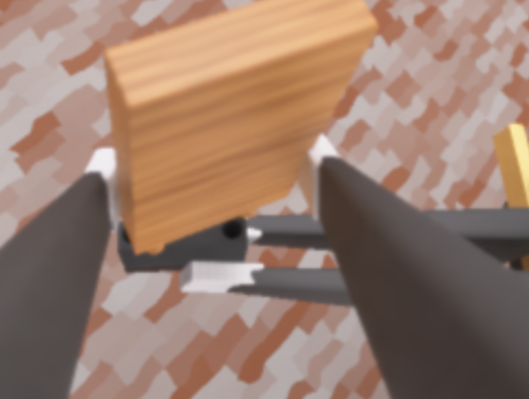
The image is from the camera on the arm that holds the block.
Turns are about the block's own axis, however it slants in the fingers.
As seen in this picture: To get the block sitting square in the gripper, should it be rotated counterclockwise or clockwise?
Clockwise
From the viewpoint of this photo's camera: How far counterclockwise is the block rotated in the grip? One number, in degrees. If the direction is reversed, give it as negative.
+20
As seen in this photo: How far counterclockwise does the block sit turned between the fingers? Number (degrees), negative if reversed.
+20
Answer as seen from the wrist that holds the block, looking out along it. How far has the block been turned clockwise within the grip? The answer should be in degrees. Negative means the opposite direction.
-20
